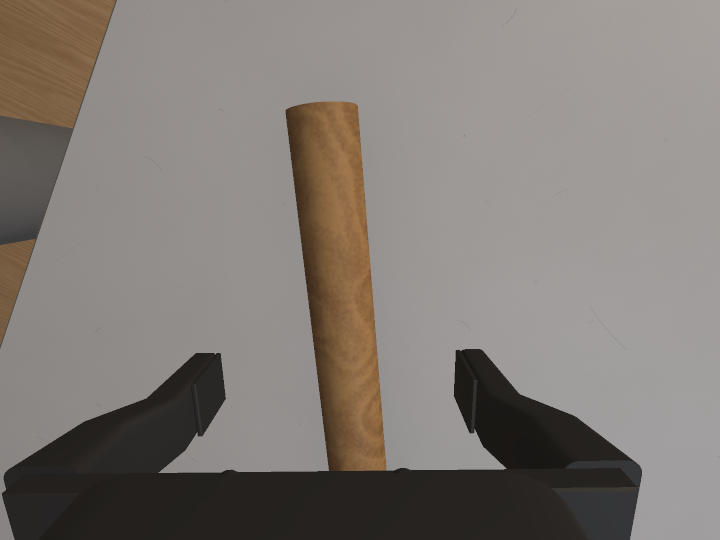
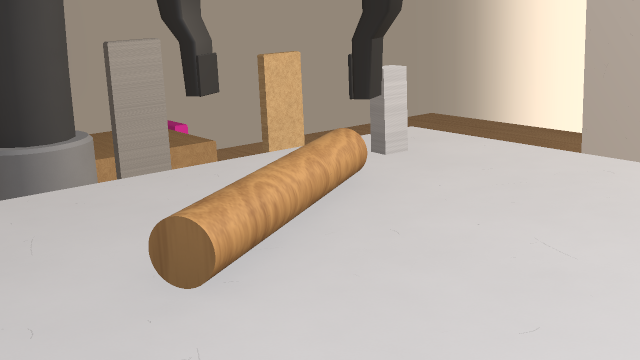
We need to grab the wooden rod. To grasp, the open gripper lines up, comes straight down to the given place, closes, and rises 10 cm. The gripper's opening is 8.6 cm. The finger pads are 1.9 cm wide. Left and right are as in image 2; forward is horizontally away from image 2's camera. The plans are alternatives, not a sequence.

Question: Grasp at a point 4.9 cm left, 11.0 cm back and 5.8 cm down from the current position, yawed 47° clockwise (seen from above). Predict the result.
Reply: A finger catches its edge, and pushes it aside.

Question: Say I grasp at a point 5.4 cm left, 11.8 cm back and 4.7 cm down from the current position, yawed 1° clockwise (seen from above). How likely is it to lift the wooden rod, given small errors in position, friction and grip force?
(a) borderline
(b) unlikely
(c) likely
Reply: b

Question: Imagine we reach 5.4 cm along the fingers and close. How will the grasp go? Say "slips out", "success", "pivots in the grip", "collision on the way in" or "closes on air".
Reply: success

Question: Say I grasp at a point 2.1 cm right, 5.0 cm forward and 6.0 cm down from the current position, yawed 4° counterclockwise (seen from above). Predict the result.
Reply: It's held firmly, and lifts cleanly.

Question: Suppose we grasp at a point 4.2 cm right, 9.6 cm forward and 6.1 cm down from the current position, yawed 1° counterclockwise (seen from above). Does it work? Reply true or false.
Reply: true

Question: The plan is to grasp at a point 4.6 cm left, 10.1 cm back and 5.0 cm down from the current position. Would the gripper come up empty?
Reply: No.
